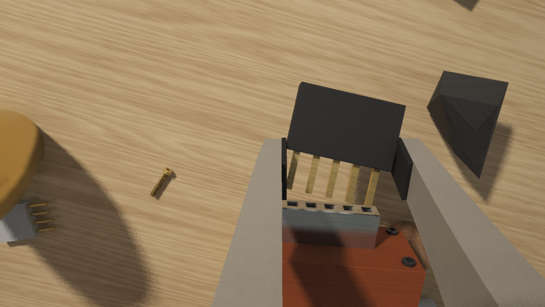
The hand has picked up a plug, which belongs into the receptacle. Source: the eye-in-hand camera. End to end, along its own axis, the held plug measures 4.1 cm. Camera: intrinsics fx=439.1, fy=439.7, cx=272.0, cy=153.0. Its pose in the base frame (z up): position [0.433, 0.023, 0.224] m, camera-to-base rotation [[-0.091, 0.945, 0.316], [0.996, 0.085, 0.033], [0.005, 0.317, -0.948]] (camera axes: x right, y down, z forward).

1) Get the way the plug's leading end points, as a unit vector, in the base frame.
[0.95, -0.13, 0.28]

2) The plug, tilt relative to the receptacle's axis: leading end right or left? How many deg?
Left, 5°

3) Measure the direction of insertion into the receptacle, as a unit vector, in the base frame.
[1.00, 0.00, 0.00]

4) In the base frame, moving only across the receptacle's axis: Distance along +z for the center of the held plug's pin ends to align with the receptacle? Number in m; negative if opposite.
-0.012

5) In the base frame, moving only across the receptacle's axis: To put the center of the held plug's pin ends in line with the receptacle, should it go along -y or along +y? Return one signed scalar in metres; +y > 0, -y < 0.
0.004

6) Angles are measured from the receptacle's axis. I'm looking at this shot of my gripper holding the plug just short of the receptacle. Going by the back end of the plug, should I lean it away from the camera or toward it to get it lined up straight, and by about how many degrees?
Toward the camera, 18°

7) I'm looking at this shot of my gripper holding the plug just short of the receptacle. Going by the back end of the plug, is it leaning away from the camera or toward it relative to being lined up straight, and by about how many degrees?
Away from the camera, 18°

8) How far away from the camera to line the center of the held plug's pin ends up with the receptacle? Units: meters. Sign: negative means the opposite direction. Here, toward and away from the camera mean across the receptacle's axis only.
0.013

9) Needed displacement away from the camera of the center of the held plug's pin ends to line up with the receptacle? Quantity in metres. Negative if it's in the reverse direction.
0.013

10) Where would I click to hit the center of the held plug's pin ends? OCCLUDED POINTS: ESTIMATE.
(328, 197)

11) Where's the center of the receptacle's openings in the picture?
(330, 206)

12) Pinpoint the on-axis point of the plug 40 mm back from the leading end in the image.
(351, 97)

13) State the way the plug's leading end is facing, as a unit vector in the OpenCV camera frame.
[-0.22, 0.98, 0.03]

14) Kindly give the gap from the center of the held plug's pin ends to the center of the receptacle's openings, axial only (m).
0.009 m

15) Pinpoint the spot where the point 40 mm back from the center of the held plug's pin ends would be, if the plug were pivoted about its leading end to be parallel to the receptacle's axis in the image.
(342, 96)

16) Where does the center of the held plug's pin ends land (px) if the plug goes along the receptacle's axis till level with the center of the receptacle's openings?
(325, 219)
